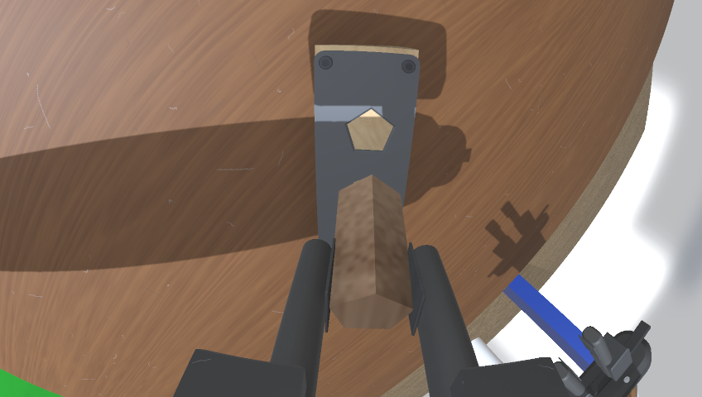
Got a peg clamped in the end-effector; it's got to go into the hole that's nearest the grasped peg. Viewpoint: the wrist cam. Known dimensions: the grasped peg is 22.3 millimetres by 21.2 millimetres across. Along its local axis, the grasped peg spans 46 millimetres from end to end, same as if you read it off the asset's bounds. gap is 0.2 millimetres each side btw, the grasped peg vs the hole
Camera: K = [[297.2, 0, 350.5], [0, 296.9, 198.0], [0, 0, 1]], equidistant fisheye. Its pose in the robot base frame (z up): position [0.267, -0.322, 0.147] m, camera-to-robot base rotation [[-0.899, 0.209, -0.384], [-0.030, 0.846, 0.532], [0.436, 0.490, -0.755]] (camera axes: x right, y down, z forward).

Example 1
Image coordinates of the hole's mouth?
(370, 133)
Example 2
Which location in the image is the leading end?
(368, 199)
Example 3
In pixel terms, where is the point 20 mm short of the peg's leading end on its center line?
(369, 241)
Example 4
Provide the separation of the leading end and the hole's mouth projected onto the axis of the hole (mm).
45.3
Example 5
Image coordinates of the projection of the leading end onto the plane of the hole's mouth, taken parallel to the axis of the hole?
(366, 151)
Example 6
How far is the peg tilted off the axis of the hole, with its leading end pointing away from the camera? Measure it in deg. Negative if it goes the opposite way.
-9.6
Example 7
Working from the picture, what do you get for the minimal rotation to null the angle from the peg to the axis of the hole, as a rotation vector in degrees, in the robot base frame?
[9, 0, -4]
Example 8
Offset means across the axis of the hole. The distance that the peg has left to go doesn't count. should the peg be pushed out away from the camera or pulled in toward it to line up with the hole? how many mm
pulled in toward the camera, 9.7 mm
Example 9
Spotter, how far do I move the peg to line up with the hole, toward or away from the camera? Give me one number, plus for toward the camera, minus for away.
+9.7 mm
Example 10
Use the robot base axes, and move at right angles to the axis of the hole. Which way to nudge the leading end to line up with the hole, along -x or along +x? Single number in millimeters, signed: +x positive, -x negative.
-0.9
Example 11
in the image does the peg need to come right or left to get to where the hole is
right
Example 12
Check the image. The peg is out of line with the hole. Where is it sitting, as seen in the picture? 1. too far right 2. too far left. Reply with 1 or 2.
2
